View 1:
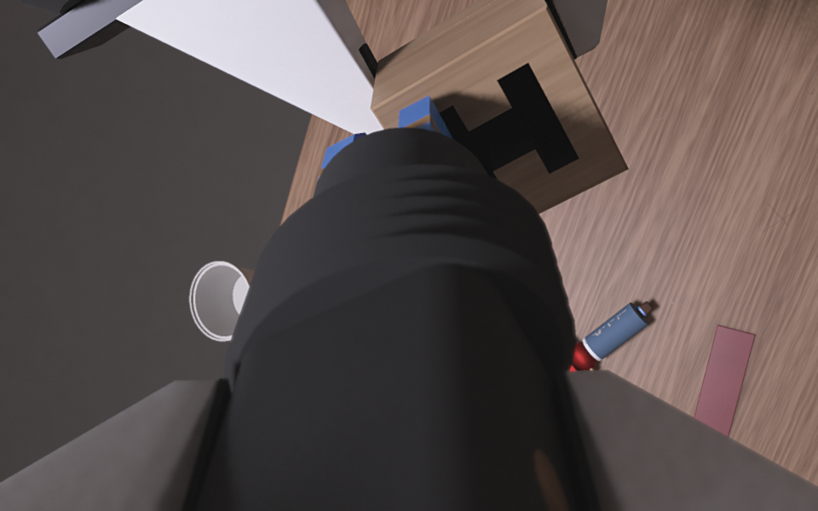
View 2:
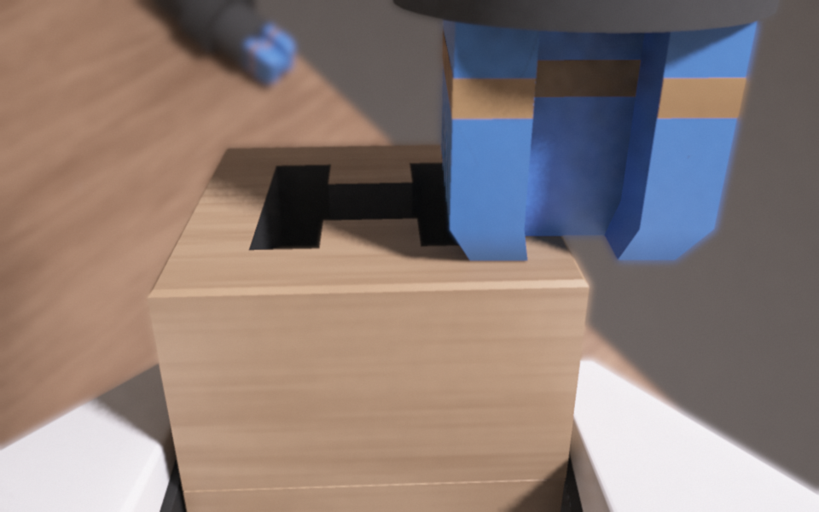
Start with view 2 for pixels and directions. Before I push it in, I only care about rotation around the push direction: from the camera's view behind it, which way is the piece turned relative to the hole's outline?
Clockwise

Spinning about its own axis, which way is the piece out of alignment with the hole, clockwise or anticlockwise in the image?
It's out clockwise.

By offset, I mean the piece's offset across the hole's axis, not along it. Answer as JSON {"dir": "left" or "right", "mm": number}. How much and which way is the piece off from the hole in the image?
{"dir": "right", "mm": 15.7}

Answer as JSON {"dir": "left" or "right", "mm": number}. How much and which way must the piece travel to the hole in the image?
{"dir": "left", "mm": 15.7}

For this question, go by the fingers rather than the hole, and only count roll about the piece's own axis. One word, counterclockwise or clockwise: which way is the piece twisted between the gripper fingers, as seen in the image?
counterclockwise

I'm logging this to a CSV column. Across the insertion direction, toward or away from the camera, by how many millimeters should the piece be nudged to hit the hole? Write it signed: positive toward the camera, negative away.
-3.1

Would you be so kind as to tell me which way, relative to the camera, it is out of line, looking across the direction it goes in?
Toward the camera
